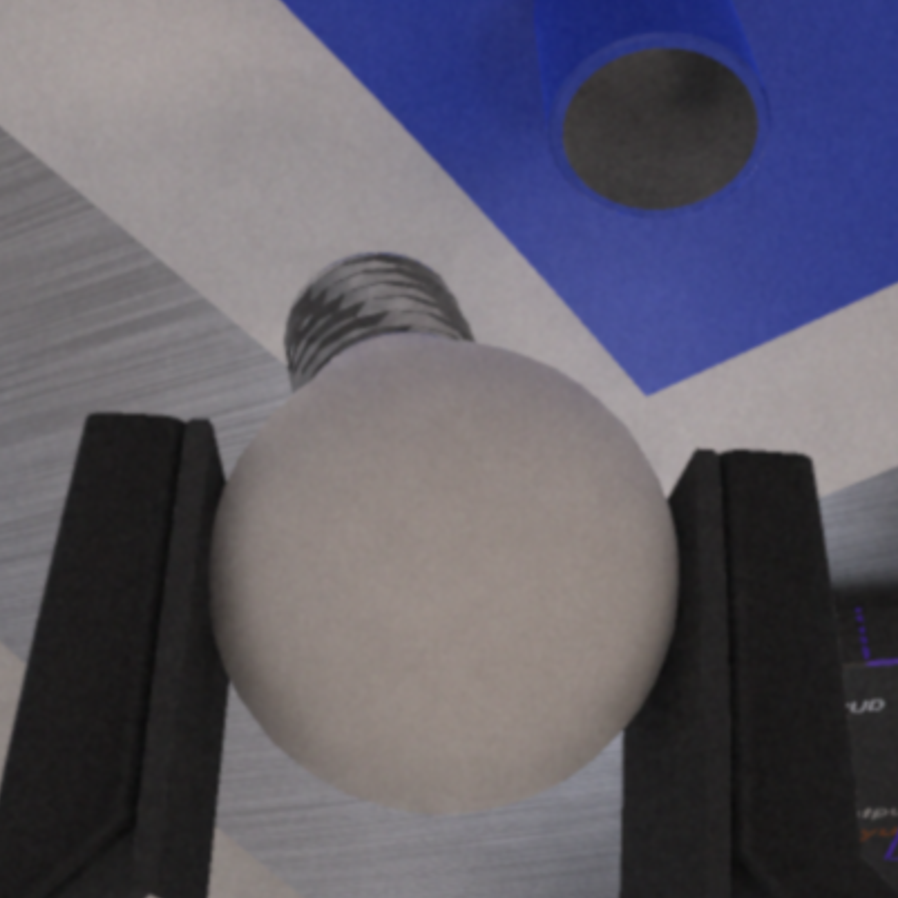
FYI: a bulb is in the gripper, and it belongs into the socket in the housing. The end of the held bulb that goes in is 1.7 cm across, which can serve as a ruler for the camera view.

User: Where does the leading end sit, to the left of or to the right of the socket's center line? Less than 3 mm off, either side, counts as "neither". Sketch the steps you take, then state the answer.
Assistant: Leading end at [372, 330], socket at [661, 132]
Gap along the axis ≈ 12.8 mm
Pushed straight in, it lands at [378, 242]
Its miss has a component of 290.1 px to the left
Scale that way ≈ 10.41 px/mm
Offset = 290.1 / 10.41 = 27.9 mm
Final answer: Left

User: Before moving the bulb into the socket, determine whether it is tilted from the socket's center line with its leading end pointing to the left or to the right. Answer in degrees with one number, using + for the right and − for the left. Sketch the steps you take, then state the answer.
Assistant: Leading end at [372, 330]
50 mm back along its center line: [480, 715]
If it were straight, that would be at [332, 842]
The difference has a component of 165.2 px to the right
At about 15.47 px/mm, that's 165.2 / 15.47 = 10.7 mm
Its back end leans asin(10.7 / 50) = 12° that way, so its leading end points to the left
Final answer: -12

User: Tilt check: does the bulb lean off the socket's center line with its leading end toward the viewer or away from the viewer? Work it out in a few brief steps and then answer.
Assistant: If it were straight, the bulb would be seen about 44° from end-on
It's seen about 28° from end-on
Its back end leans 44 - 28 = 16° toward the viewer, so its leading end points away from the viewer
Final answer: Away

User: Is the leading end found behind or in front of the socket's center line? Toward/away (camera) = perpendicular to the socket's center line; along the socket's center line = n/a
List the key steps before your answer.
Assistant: Leading end at [372, 330], socket at [661, 132]
Gap along the axis ≈ 12.8 mm
Pushed straight in, it lands at [378, 242]
Its miss has a component of 96.5 px away from the viewer
Scale that way ≈ 8.24 px/mm
Offset = 96.5 / 8.24 = 11.7 mm
Final answer: Behind

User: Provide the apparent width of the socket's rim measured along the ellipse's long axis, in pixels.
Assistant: 196

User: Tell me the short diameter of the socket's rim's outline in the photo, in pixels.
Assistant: 160

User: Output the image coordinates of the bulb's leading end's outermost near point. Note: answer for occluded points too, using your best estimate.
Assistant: [358, 256]
